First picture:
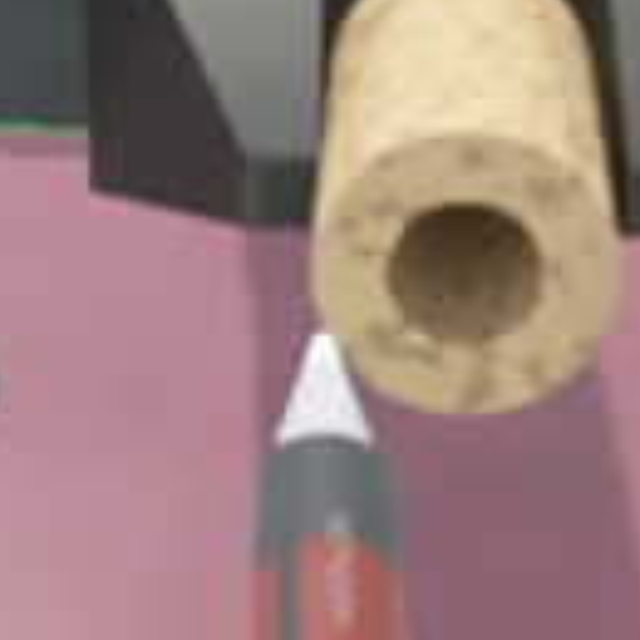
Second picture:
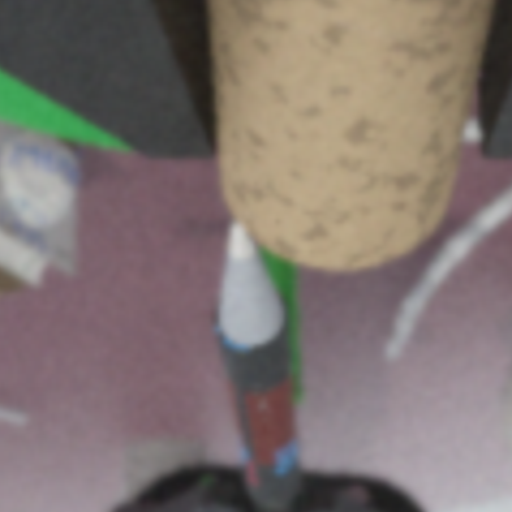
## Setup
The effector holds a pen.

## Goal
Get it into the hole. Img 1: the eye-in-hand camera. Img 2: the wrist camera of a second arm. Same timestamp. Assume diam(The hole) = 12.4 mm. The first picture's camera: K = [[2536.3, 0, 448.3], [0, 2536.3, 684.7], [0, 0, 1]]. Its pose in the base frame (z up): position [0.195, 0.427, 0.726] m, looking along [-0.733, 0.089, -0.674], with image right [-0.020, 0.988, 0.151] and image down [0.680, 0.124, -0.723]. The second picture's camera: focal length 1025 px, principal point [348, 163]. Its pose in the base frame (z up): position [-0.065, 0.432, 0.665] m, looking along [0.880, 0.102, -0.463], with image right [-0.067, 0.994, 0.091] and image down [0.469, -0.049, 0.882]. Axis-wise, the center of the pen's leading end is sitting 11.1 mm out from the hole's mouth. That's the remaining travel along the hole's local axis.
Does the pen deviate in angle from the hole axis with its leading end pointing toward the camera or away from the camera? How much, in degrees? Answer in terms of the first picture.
1° toward
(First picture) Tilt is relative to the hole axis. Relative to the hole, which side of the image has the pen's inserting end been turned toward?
Left
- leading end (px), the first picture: [323, 339]
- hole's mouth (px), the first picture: [465, 277]
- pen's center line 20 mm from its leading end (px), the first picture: [324, 476]
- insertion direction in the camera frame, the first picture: [0.00, -0.55, 0.83]
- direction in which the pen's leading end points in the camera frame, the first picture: [-0.04, -0.57, 0.82]
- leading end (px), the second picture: [238, 222]
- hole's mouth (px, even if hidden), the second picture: [337, 169]
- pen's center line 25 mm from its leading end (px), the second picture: [252, 325]
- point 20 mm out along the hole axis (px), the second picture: [330, 270]
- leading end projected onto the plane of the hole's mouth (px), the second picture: [234, 162]
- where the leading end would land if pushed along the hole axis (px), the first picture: [328, 277]
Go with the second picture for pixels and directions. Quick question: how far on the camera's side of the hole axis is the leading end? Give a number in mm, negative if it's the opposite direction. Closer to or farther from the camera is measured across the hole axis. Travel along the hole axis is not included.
-1
